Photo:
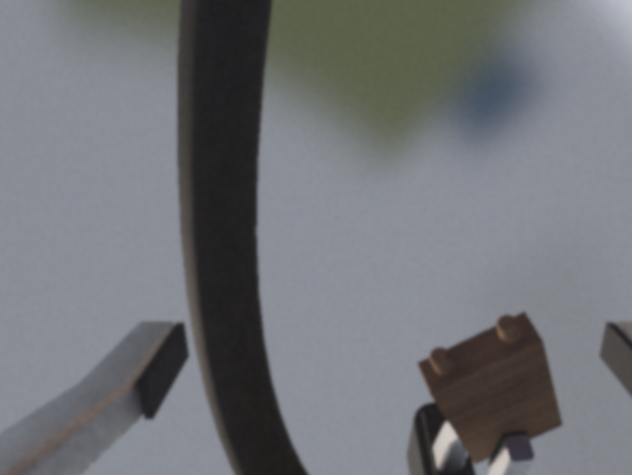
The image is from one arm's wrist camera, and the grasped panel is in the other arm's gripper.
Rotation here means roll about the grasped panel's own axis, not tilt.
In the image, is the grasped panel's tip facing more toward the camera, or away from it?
Toward

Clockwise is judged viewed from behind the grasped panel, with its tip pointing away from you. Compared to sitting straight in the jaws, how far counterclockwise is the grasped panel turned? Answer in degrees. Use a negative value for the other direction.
-10

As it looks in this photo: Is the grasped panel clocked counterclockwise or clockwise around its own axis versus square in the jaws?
Counterclockwise

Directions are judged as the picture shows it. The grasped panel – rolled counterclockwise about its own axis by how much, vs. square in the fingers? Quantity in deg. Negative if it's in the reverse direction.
10
